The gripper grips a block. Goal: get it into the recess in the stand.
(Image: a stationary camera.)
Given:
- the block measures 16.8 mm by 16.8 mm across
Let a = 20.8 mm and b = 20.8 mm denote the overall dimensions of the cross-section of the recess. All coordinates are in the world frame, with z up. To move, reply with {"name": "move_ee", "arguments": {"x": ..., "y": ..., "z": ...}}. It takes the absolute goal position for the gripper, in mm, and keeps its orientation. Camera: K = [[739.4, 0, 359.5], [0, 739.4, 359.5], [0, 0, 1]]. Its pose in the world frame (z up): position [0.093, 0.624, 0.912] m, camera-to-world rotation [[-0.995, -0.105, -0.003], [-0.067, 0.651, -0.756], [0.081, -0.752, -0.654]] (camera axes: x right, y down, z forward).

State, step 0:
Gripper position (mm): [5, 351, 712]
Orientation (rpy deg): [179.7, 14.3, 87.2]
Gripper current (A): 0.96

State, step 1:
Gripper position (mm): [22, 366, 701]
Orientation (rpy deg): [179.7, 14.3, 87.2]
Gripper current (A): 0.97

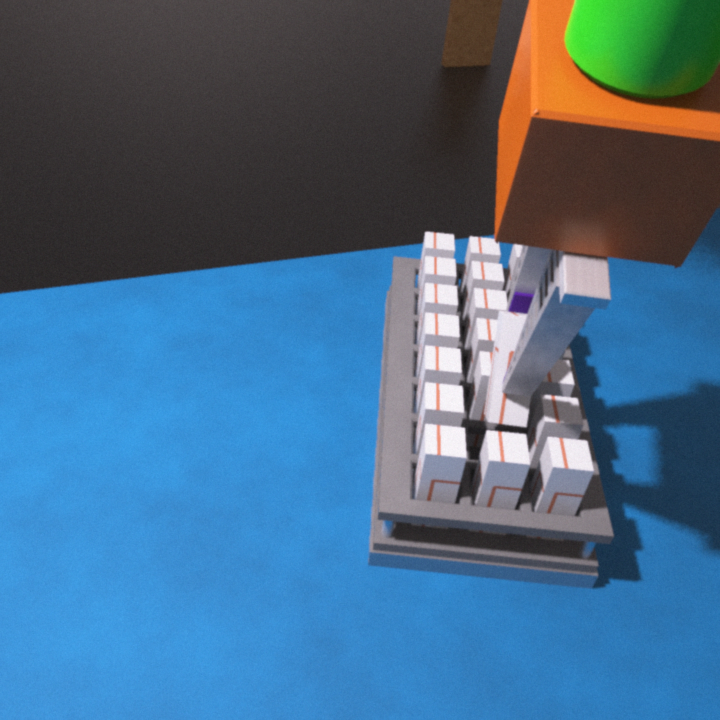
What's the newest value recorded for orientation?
[179.7, 14.3, 87.2]
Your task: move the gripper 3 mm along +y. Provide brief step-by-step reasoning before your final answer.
Now at [22, 366, 701]
Move by [0, 3, 0]
x: 22 + 0 = 22
y: 366 + 3 = 369
z: 701 + 0 = 701
Answer: {"name": "move_ee", "arguments": {"x": 22, "y": 369, "z": 701}}
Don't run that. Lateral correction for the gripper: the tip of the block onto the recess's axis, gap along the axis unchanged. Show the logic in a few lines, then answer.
Now at [22, 366, 701]
Move by [3, 0, 0]
x: 22 + 3 = 25
y: 366 + 0 = 366
z: 701 + 0 = 701
Answer: {"name": "move_ee", "arguments": {"x": 25, "y": 366, "z": 701}}
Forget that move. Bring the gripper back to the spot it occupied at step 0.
{"name": "move_ee", "arguments": {"x": 5, "y": 351, "z": 712}}
